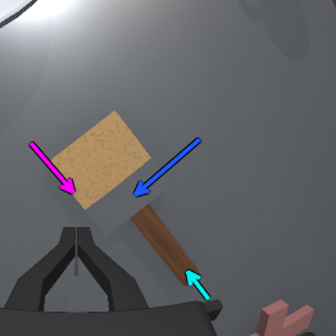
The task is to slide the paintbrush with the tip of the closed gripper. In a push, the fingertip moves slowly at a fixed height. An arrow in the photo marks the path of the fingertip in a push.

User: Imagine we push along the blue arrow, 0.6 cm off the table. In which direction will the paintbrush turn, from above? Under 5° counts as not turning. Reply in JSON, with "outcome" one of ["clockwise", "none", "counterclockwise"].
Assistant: {"outcome": "none"}
